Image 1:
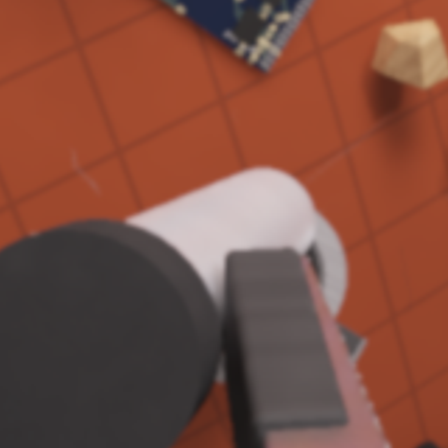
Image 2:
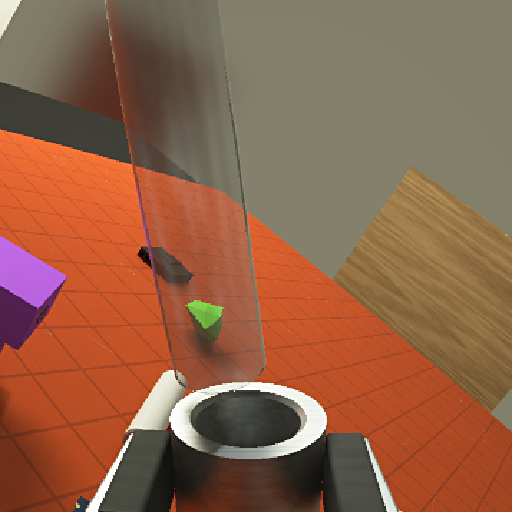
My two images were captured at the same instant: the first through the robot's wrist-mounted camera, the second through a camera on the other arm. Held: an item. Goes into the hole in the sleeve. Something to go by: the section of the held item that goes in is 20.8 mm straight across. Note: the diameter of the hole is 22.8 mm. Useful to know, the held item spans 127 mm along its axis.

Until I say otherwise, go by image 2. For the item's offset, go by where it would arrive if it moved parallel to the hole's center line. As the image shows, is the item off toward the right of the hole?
No

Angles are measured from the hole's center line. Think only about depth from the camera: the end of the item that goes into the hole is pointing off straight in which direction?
Away from the camera

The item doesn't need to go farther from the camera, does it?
No, it doesn't.

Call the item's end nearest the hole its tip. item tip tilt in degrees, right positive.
7
